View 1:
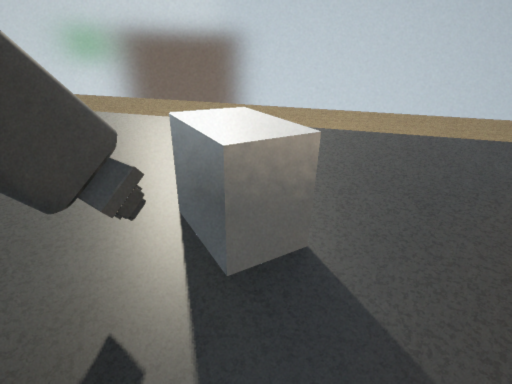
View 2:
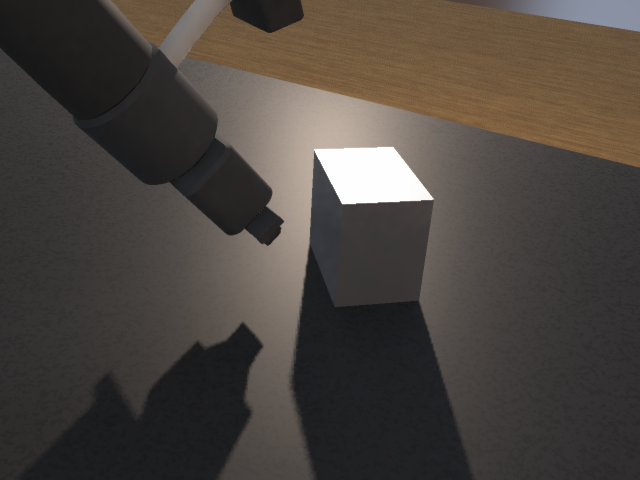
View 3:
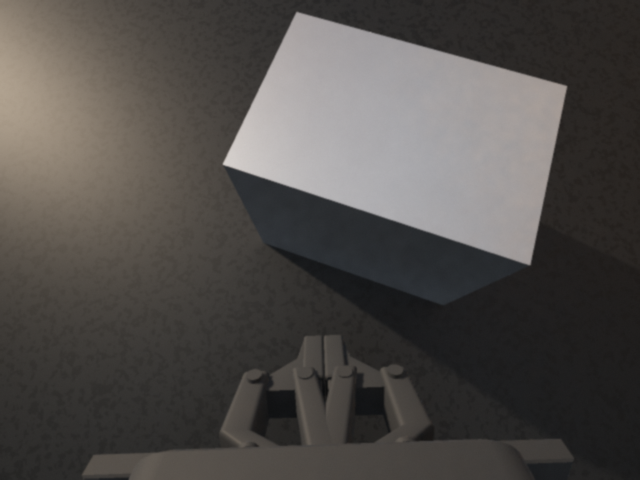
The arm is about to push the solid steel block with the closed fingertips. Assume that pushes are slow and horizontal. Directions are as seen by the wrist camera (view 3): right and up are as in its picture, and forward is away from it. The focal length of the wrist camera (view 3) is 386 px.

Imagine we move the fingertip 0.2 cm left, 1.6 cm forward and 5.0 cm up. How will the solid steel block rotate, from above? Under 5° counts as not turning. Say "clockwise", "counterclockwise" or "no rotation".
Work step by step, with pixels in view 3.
The push goes from (323, 350) to (317, 212).
In view 3, it goes mostly up.
The center of mass is at (381, 181). Projected to the push's height, it's at (379, 187).
The push's line passes left of the center of mass.
Pushing up, left of the center of mass, turns it clockwise.
Answer: clockwise
